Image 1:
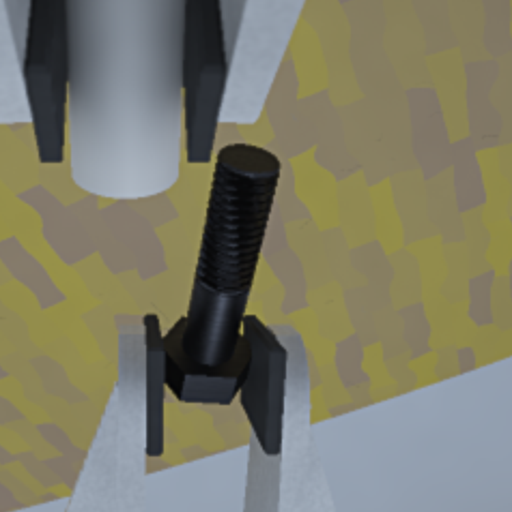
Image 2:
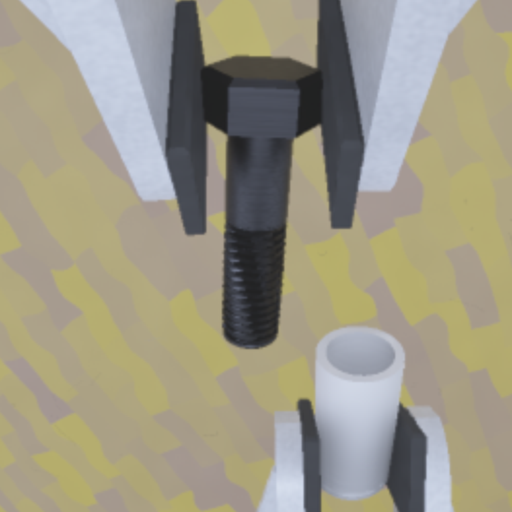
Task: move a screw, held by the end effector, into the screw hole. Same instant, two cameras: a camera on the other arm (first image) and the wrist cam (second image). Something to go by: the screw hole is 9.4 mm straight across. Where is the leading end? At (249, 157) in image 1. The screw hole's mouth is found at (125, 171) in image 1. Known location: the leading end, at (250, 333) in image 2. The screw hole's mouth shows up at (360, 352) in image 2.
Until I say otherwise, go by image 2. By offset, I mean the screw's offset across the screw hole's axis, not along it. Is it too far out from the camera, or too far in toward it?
Too far out from the camera, 3.8 mm.
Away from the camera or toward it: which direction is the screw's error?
Away from the camera.
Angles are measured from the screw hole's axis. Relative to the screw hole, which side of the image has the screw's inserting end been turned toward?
Left
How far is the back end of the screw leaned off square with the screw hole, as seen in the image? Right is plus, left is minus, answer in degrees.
5.3°
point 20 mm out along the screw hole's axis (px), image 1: (125, 307)
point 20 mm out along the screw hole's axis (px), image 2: (368, 220)
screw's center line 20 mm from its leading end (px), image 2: (256, 202)
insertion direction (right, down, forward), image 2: [0.05, 0.75, 0.66]
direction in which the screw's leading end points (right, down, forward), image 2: [-0.04, 0.75, 0.66]
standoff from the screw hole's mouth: 0.5 mm
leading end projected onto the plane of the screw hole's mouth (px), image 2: (250, 335)
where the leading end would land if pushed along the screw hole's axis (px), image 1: (250, 154)
